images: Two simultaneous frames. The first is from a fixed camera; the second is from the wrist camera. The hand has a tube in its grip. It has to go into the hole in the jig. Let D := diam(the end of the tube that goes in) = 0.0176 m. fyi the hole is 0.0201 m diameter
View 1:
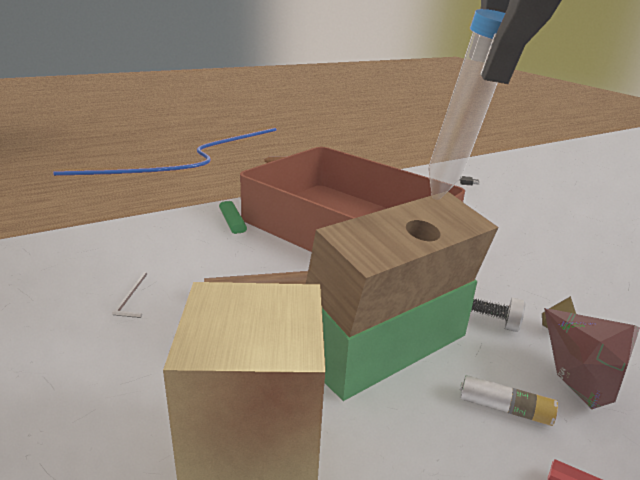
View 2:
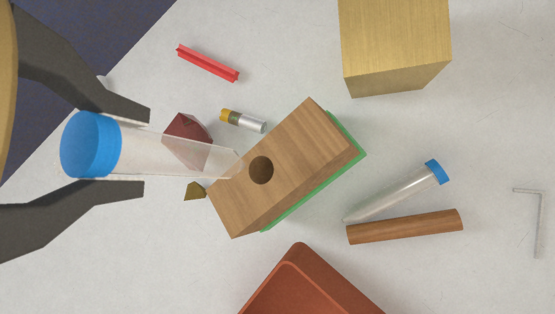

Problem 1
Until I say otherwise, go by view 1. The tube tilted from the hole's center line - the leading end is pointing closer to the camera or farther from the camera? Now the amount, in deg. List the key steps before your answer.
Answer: If it were straight, the tube would be seen about 61° from end-on
It's seen about 61° from end-on
Its rear end leans 61 - 61 = 0°
=> 0°

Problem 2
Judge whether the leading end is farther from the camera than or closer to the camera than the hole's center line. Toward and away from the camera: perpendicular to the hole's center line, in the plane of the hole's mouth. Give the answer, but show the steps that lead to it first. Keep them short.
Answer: View 1: leading end at [435, 197], hole at [423, 230]
View 2: leading end at [242, 165], hole at [260, 170]
Let g be the gap along the axis, d the offset away from view 1's camera, and s the offset to the right in view 1
s ≈ 0.7 mm
In view 1 it looks 18.8 mm out along the axis: 0.84 g + 0.54 d = 18.8
In view 2 it looks -1.5 mm across the axis (down is positive): 0.98 d - 0.22 s = -1.5
Solving: g = 23.3 mm, d = -1.4 mm
=> Closer

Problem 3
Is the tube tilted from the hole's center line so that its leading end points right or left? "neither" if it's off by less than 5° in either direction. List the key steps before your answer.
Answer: Leading end at [435, 197]
50 mm back along its center line: [467, 109]
If it were straight, that would be at [466, 109]
The difference has a component of 0.3 px right
At about 2.14 px/mm, that's 0.3 / 2.14 = 0.1 mm
Its rear end leans asin(0.1 / 50) = 0° that way
=> neither

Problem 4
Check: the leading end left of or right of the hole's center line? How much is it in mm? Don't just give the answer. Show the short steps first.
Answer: Leading end at [435, 197], hole at [423, 230]
Gap along the axis ≈ 23.1 mm
Pushed straight in, it lands at [423, 232]
Its miss has a component of 1.2 px right
Scale that way ≈ 1.81 px/mm
Offset = 1.2 / 1.81 = 0.7 mm
=> Right, 0.7 mm

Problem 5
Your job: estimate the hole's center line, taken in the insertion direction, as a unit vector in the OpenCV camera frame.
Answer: [-0.16, 0.79, 0.59]

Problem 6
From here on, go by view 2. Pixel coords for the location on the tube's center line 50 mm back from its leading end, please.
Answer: [181, 157]

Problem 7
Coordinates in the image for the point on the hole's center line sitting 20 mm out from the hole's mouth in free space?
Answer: [245, 168]

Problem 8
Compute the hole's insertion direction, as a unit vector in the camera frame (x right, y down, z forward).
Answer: [0.44, 0.11, 0.89]

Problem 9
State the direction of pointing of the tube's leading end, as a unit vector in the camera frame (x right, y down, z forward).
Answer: [0.44, 0.11, 0.89]

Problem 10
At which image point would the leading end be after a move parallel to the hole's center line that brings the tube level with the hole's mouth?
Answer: [260, 167]
